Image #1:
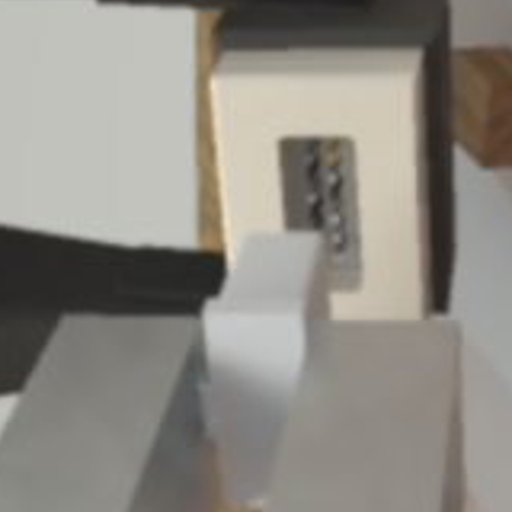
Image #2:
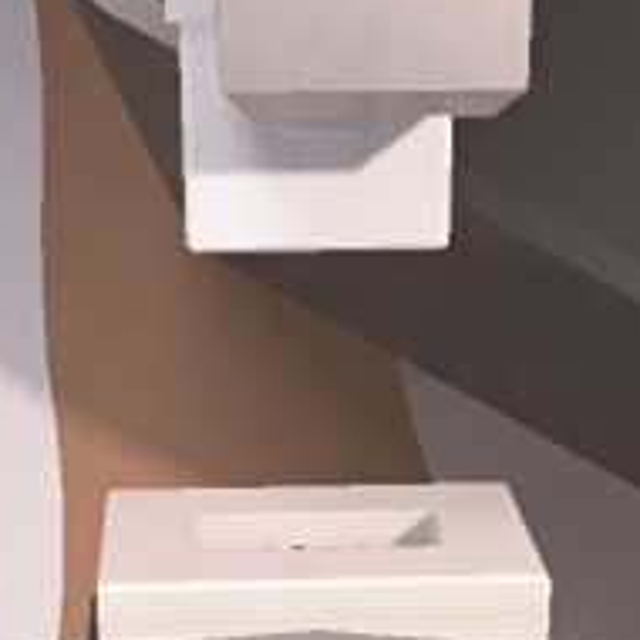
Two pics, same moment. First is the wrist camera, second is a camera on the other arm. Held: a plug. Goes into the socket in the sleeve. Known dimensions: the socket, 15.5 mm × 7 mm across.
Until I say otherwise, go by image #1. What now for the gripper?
It's lined up and straight, so slide it straight in.
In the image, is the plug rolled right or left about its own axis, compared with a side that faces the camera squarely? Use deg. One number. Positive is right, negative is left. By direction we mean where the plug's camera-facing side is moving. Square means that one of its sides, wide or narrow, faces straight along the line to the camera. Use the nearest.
-18.7
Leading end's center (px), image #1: [291, 314]
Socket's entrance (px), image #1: [321, 216]
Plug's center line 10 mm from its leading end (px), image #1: [272, 381]
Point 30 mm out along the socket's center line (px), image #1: [267, 398]
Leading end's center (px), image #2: [315, 239]
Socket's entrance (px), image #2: [316, 529]
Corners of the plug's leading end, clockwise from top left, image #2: [186, 230], [437, 226], [449, 249], [186, 253]
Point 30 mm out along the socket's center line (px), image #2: [314, 16]
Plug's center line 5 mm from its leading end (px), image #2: [315, 150]
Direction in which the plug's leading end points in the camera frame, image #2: [0.00, 0.89, 0.45]
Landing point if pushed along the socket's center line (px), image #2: [316, 529]
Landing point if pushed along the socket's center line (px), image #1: [321, 216]
